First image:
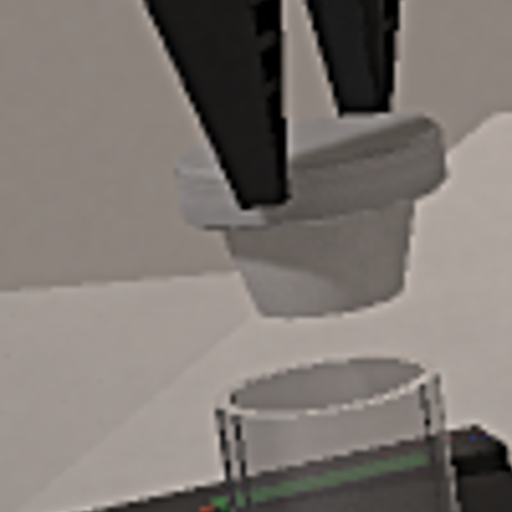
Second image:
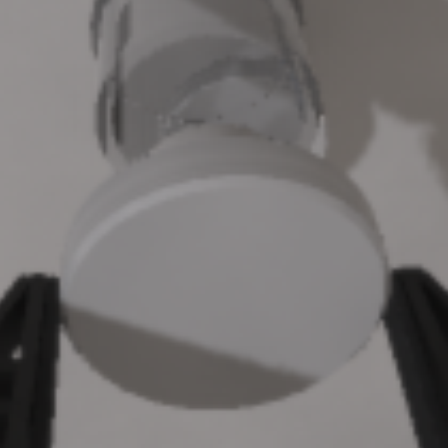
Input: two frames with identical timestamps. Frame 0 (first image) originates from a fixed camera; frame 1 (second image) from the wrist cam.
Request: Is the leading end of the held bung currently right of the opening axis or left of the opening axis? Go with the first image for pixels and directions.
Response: Right
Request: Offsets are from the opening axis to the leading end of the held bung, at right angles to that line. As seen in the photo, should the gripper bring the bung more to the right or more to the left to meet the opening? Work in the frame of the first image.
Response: It should bring it more to the left.
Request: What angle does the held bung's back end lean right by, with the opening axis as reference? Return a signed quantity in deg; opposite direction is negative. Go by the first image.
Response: 0
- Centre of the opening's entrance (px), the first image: [326, 384]
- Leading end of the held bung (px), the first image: [330, 299]
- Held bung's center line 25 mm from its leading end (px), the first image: [308, 150]
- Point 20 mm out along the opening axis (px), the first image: [309, 266]
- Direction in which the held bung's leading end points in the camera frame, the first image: [0.14, 0.99, 0.09]
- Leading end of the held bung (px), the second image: [213, 187]
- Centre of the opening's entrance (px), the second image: [209, 119]
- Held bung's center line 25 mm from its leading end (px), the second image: [226, 303]
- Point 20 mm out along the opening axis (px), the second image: [218, 196]
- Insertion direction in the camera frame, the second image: [0.00, -0.46, 0.89]
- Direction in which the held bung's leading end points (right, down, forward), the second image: [0.00, -0.46, 0.89]
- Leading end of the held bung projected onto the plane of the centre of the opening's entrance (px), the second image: [207, 134]
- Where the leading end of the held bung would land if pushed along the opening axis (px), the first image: [342, 383]
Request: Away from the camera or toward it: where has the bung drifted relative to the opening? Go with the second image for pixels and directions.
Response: Away from it
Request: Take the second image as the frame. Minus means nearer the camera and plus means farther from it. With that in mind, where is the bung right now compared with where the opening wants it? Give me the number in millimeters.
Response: +3 mm
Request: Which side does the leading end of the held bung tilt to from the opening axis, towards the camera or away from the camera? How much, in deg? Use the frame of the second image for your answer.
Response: 0 degrees
